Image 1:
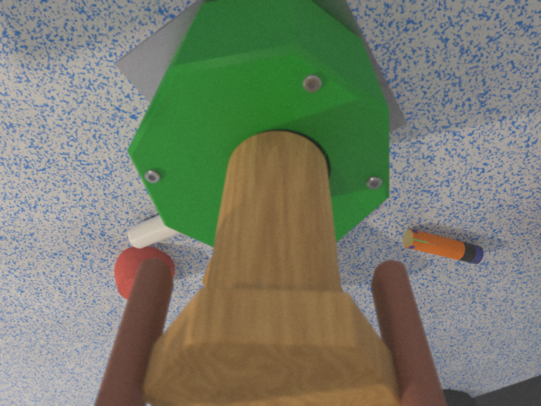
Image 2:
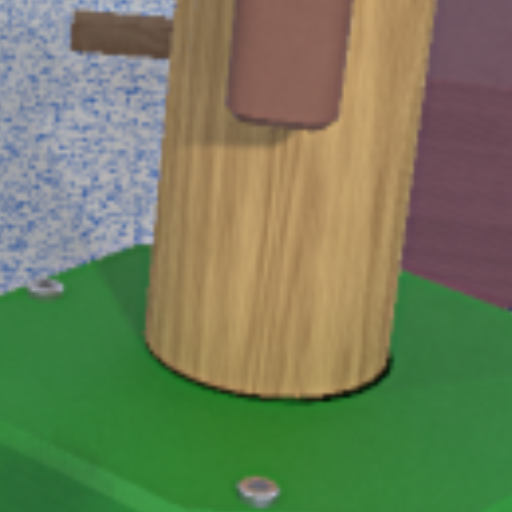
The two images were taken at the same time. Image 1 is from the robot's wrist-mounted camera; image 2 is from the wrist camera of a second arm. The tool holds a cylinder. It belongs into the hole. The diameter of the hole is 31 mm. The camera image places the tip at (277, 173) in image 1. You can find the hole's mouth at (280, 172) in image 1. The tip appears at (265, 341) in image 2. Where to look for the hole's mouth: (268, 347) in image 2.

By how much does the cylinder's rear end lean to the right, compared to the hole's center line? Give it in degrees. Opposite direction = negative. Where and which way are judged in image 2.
0.1

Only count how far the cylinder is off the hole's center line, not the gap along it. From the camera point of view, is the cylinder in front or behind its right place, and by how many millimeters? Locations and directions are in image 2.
In front, 0.9 mm

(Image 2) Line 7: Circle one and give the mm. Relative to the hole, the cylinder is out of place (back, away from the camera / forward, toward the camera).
Forward, toward the camera, 0.9 mm

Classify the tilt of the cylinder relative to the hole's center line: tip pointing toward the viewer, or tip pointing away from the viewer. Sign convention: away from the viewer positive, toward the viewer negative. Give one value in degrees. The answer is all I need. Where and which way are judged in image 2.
0.7

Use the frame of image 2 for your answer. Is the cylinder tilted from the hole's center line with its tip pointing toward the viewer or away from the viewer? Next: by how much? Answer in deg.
0.7 degrees away
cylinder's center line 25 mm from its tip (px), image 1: (275, 232)
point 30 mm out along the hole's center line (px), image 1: (280, 244)
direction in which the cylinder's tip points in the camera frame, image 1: [0.02, -0.67, 0.75]
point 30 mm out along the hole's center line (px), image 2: (294, 120)
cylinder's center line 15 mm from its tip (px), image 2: (278, 230)
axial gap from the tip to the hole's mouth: 1.2 mm
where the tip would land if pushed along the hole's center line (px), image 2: (264, 349)
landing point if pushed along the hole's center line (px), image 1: (277, 171)
